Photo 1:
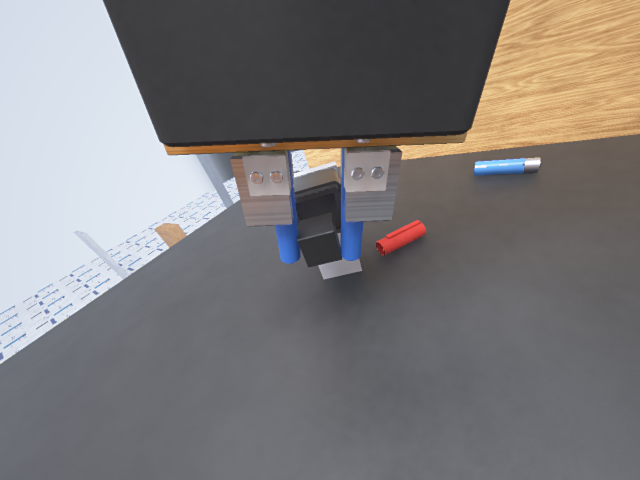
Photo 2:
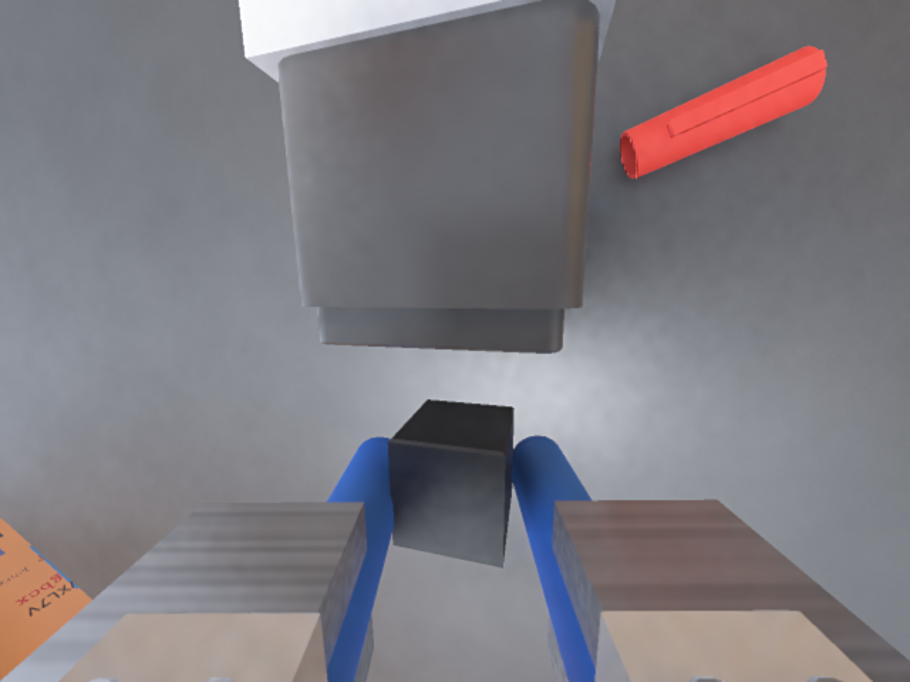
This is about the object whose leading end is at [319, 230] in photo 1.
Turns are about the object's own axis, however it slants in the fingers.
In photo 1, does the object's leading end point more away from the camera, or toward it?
Away
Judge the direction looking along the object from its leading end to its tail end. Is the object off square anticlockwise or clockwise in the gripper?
Clockwise
